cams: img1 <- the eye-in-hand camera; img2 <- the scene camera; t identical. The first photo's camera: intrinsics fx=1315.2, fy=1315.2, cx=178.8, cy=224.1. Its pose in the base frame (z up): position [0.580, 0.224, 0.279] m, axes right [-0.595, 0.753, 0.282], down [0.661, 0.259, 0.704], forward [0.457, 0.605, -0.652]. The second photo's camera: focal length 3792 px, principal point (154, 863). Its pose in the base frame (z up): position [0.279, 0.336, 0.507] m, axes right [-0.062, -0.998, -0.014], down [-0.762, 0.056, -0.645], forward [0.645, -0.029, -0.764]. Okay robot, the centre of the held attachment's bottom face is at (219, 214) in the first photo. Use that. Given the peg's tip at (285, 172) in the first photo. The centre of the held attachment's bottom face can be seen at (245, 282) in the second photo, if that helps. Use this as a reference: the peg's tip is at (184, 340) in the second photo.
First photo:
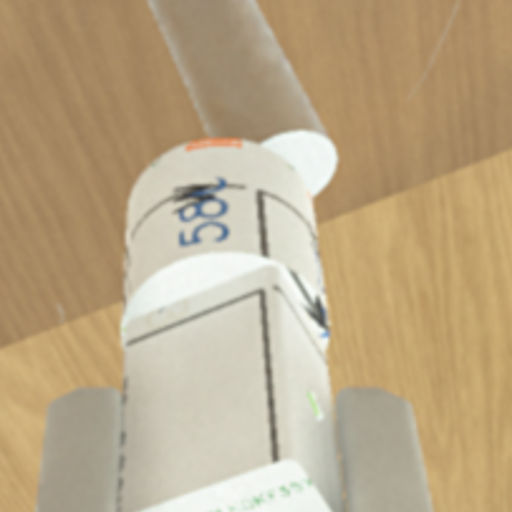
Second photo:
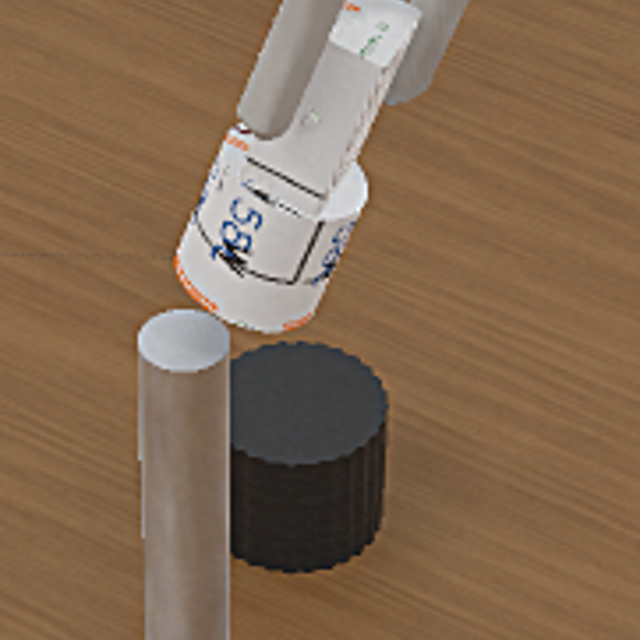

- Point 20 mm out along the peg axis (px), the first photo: (354, 314)
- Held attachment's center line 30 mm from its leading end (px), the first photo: (229, 427)
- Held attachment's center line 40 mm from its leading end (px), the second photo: (359, 26)
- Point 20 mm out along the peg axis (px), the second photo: (182, 216)
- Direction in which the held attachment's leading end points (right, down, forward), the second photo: [-0.32, 0.65, 0.69]
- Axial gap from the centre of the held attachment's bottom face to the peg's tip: 5 mm
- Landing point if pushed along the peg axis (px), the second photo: (245, 314)
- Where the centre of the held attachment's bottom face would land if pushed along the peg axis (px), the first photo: (204, 179)

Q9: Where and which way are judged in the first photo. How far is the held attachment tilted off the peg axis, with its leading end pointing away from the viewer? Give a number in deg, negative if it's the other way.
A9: +15.8

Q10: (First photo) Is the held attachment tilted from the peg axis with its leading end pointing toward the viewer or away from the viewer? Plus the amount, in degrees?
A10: Away, 15.8 deg

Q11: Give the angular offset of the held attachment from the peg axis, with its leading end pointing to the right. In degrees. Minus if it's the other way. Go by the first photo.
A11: +11.6

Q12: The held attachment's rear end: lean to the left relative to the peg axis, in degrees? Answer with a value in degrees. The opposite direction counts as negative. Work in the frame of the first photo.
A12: +11.6

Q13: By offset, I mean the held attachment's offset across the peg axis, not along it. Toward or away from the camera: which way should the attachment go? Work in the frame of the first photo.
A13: Away from the camera

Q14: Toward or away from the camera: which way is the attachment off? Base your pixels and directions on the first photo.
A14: Toward the camera
